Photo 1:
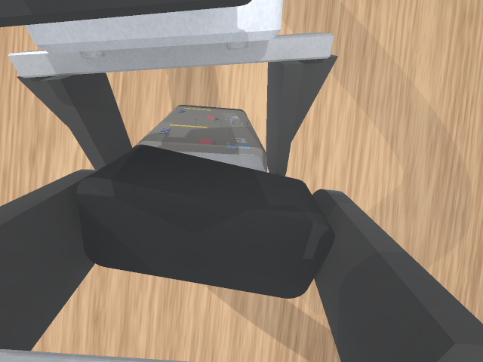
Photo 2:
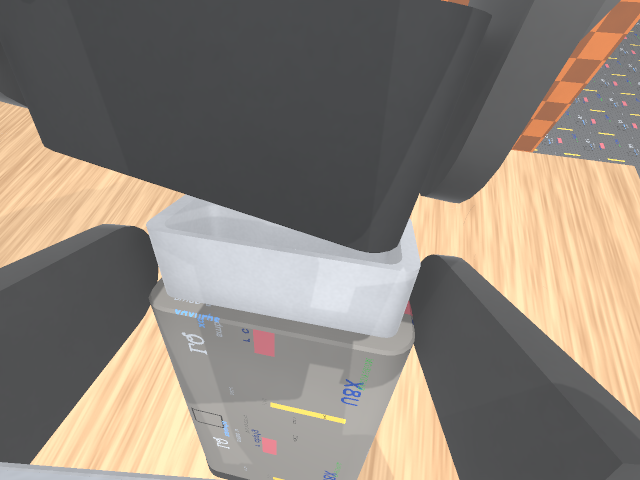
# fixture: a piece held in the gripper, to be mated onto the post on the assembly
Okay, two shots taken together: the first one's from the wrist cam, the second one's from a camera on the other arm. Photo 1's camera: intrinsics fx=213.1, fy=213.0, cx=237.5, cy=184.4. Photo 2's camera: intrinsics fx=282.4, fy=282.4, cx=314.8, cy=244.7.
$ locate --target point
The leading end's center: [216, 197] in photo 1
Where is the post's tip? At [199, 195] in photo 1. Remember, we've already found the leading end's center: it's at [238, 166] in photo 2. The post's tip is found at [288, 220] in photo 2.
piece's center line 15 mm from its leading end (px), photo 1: [210, 227]
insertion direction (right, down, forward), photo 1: [-0.07, -0.49, 0.87]
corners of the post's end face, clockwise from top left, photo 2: [137, 227], [199, 184], [410, 214], [423, 274]
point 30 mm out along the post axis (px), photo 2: [291, 44]
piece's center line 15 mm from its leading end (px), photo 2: [237, 58]
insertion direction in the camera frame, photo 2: [-0.07, 0.83, 0.56]
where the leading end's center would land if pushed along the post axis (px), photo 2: [244, 234]
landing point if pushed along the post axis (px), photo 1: [217, 178]

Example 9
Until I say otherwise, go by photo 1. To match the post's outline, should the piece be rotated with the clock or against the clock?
against

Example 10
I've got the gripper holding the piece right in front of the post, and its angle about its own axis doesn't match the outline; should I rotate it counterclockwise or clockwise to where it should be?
Rotate it 8° counterclockwise.

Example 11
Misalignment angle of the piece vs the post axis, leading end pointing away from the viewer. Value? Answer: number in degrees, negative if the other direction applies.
1

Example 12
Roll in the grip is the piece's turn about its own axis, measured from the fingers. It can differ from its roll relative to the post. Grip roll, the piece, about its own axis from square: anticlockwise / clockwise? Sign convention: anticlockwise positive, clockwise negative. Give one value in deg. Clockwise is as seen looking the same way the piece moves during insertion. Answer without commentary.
-8

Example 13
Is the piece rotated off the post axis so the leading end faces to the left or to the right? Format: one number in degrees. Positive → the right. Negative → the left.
5

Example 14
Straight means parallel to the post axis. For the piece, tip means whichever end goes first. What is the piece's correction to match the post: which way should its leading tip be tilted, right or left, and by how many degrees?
Left, 5 degrees

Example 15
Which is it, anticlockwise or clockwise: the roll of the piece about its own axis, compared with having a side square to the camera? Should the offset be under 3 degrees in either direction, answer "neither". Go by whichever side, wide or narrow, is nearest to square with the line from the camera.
neither

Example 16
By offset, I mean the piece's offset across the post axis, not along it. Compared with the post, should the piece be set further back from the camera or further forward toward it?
Further back

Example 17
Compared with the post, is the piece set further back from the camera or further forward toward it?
Further forward

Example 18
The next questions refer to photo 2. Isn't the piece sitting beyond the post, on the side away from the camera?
No

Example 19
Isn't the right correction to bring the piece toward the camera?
No

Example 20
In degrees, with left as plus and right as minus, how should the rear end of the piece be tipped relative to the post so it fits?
+4°

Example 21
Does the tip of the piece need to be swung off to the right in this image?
Yes.
